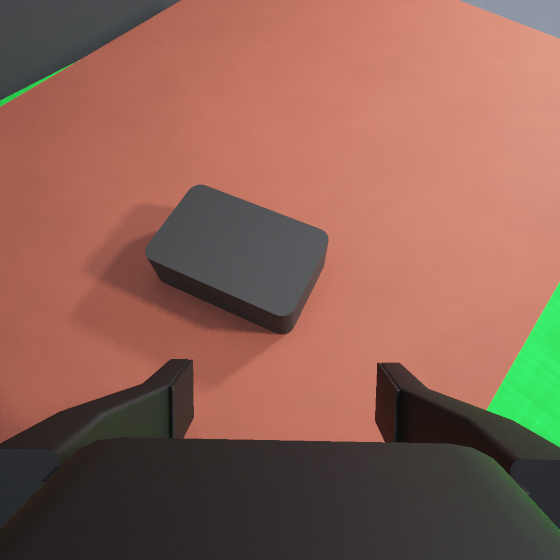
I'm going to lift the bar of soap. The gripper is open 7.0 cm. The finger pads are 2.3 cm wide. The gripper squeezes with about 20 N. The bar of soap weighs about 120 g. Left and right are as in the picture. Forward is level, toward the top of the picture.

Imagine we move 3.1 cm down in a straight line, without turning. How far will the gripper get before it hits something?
All the way
